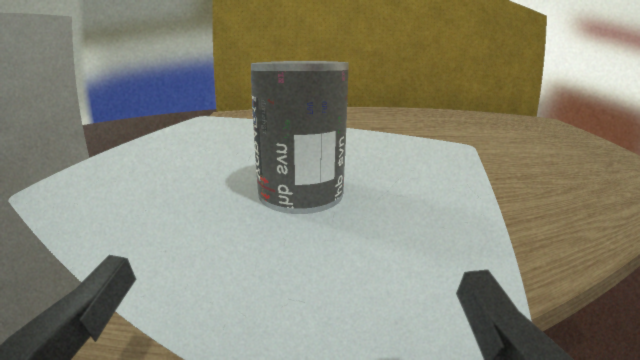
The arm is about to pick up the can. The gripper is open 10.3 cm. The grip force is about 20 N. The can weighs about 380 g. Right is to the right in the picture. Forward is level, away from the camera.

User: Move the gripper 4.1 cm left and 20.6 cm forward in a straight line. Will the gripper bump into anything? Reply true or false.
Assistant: true
